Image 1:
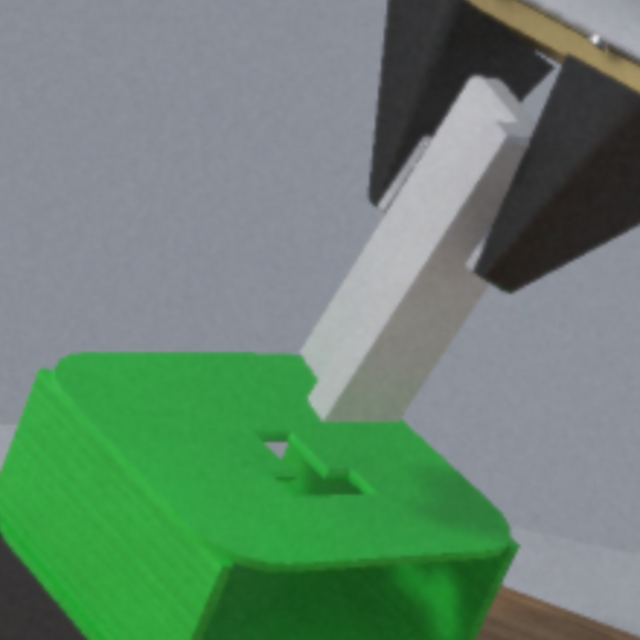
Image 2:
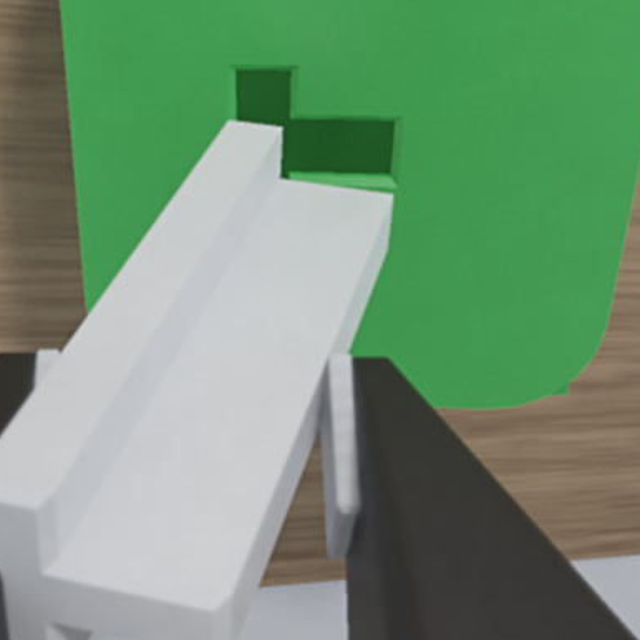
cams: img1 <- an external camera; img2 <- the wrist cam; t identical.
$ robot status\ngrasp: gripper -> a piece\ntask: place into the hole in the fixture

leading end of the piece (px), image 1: (334, 390)
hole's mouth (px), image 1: (304, 463)
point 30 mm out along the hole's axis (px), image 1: (354, 347)
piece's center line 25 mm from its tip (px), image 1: (389, 305)
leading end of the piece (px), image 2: (309, 207)
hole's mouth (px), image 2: (313, 150)
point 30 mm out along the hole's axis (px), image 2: (306, 249)
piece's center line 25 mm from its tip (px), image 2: (261, 299)
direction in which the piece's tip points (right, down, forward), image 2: [0.28, -0.58, 0.77]
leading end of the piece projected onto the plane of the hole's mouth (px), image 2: (313, 147)
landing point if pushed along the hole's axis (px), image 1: (302, 463)

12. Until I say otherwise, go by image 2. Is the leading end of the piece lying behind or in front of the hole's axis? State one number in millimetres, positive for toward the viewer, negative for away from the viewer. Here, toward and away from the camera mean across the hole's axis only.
0.4

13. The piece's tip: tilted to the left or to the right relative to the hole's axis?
right

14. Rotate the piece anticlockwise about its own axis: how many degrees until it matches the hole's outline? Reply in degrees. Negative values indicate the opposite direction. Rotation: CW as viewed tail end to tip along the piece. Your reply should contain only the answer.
2

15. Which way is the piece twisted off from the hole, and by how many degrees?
Clockwise, 2°

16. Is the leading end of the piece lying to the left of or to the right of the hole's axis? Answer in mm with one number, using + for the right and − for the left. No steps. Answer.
0.0

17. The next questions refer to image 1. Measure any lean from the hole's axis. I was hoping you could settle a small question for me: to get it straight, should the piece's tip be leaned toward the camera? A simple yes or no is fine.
Yes

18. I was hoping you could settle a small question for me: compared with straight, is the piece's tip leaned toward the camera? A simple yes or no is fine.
No
